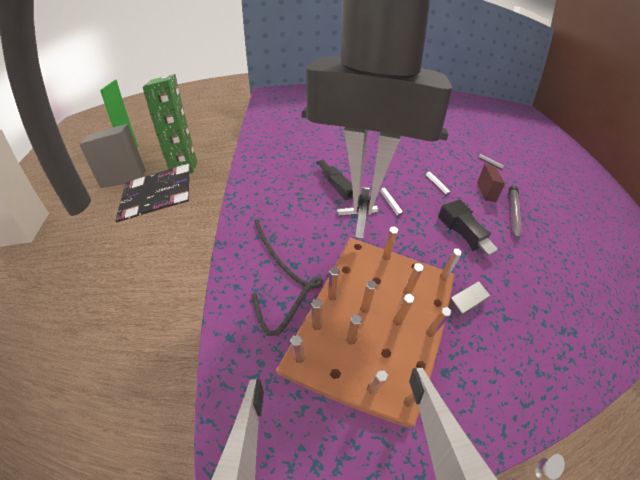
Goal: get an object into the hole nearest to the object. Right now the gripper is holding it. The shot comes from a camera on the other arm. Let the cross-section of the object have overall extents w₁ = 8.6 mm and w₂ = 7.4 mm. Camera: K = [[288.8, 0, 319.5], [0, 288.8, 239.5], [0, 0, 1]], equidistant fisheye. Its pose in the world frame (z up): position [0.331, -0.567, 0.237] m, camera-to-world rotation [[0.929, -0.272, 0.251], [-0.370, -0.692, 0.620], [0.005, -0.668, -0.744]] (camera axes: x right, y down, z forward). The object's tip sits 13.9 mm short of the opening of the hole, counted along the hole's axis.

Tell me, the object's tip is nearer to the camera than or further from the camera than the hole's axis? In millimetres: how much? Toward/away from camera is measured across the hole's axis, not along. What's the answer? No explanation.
0.3 mm further

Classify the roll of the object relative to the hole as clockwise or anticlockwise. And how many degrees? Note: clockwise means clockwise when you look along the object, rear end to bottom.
Hard to tell from this view: probably between 23° clockwise and 14° anticlockwise. I'd look again from closer, or from another side.

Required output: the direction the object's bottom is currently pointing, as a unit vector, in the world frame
[-0.30, -0.47, -0.83]

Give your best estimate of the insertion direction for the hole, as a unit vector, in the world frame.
[0.00, 0.00, -1.00]

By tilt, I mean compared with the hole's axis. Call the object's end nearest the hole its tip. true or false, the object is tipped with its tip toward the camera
true

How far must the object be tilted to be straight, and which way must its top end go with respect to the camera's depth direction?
34 degrees, top end toward the camera

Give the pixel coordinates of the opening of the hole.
[357, 246]

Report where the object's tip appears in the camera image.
[359, 237]

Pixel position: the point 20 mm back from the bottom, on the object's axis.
[362, 217]

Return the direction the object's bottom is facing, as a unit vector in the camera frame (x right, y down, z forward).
[-0.11, 0.96, 0.25]

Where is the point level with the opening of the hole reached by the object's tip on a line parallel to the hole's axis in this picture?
[357, 246]
